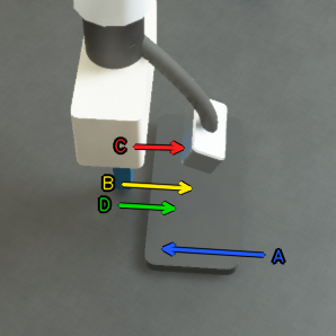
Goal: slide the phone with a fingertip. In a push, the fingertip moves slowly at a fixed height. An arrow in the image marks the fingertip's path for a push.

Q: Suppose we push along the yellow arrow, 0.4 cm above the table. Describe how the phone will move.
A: It slides along with almost no turn.
